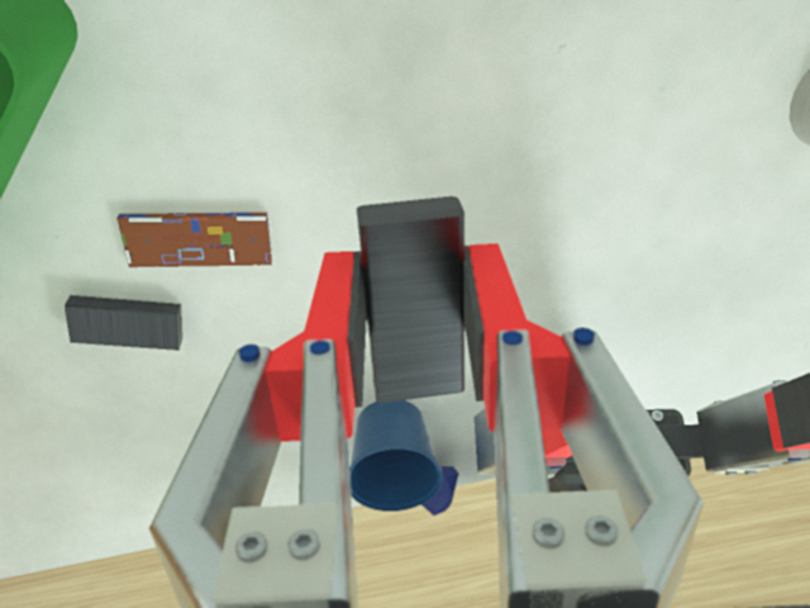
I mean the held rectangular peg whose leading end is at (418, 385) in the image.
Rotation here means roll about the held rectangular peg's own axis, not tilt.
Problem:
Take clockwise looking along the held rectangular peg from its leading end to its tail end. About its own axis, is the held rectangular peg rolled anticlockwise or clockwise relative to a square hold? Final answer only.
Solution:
Clockwise

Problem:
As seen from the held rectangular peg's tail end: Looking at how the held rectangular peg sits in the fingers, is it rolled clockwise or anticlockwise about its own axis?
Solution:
Anticlockwise

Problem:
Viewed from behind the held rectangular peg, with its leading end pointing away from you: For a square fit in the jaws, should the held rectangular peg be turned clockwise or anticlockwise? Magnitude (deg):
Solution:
6° clockwise

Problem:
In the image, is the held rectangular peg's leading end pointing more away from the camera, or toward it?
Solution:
Away
